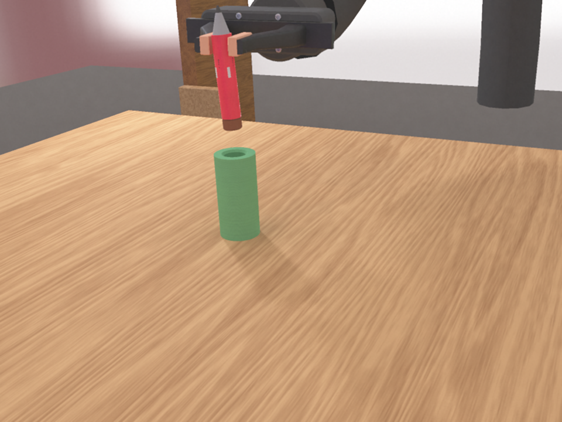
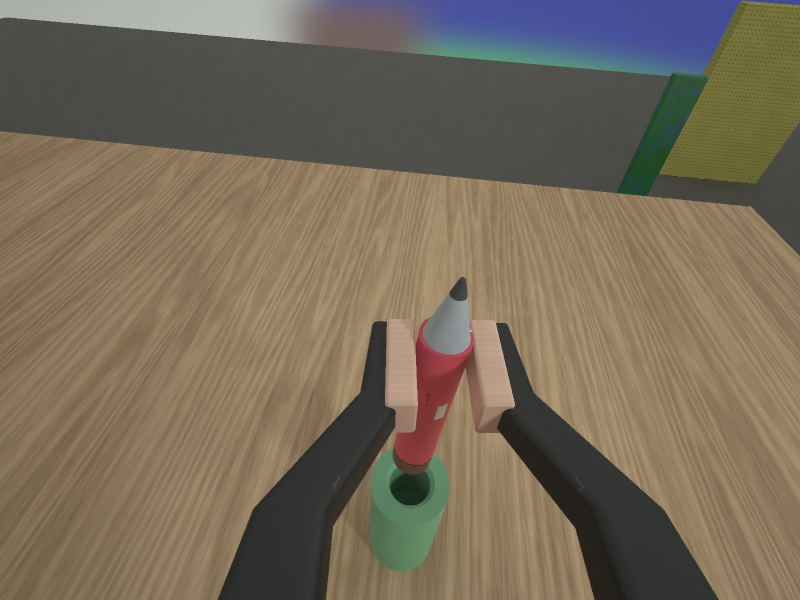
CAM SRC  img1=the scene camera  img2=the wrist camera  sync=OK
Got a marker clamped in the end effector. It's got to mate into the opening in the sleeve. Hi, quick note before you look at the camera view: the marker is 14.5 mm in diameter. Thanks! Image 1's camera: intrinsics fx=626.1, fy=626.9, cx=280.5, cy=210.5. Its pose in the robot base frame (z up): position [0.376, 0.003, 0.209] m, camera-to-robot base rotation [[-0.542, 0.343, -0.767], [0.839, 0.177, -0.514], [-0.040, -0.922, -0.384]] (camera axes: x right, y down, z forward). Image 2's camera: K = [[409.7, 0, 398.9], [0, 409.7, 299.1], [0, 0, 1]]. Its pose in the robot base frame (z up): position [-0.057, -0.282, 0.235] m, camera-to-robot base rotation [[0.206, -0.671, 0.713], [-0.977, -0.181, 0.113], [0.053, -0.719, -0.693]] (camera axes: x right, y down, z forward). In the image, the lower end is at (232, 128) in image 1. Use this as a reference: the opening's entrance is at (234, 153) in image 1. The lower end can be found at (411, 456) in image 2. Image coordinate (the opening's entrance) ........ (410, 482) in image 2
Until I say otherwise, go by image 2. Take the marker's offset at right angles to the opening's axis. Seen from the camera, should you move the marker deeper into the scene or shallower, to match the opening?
Shallower

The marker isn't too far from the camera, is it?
Yes, it is.

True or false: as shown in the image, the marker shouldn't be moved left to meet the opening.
True

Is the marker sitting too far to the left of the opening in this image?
Yes

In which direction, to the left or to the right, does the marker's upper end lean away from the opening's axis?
right

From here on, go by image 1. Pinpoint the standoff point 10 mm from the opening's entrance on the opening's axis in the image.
(233, 140)

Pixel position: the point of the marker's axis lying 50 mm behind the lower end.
(224, 61)

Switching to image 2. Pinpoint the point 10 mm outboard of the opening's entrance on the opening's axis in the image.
(412, 471)

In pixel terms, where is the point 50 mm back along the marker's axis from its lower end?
(434, 378)

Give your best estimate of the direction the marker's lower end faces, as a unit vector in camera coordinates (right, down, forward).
[-0.11, 0.71, 0.69]

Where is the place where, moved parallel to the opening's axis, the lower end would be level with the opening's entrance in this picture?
(407, 477)

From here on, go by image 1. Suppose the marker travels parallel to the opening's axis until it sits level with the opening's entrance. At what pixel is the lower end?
(234, 153)

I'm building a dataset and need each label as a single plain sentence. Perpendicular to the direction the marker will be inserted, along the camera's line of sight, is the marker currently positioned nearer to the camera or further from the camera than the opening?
It is positioned nearer to the camera.

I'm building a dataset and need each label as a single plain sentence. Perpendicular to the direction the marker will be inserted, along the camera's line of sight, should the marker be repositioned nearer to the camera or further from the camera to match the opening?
It should be repositioned further from the camera.

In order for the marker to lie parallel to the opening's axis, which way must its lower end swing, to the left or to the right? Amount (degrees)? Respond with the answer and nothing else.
left, 3 deg
